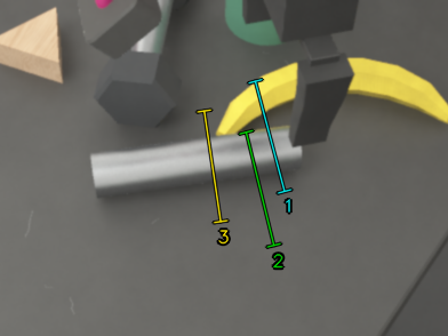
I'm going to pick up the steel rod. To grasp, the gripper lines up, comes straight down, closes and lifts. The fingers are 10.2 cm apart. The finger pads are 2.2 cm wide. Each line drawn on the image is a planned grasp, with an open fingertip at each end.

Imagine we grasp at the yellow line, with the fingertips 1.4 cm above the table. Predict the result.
It's held firmly, and lifts cleanly.
